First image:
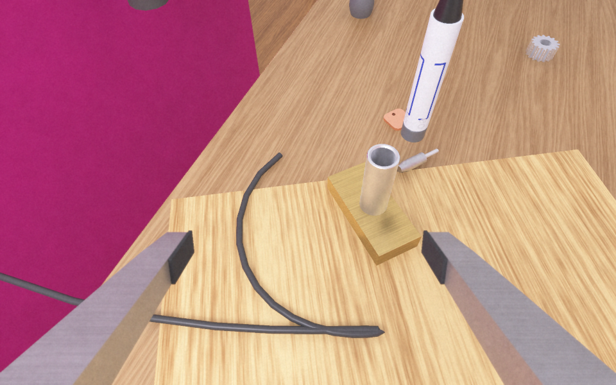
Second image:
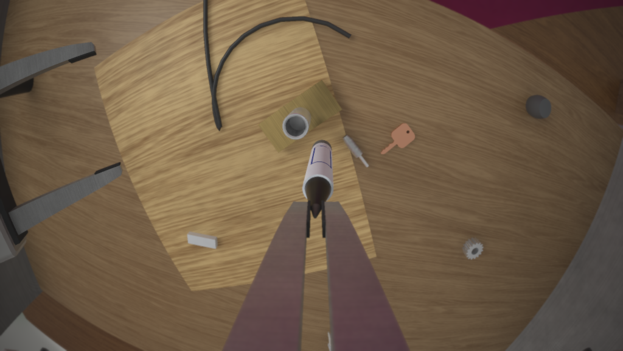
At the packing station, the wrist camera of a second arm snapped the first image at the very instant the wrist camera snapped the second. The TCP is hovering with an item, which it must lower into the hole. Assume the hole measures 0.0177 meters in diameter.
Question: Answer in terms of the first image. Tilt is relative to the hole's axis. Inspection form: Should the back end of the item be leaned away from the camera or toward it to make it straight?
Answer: The back end should be leaned 2° away from the camera.
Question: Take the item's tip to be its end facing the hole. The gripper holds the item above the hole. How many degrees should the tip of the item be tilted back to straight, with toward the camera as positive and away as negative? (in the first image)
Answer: +2°
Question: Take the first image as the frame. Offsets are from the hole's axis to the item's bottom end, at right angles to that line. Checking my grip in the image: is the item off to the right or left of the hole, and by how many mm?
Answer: Right, 16 mm
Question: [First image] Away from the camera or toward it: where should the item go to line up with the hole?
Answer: Toward it
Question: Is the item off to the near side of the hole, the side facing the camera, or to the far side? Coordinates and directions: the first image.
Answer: far
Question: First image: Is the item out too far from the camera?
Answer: Yes
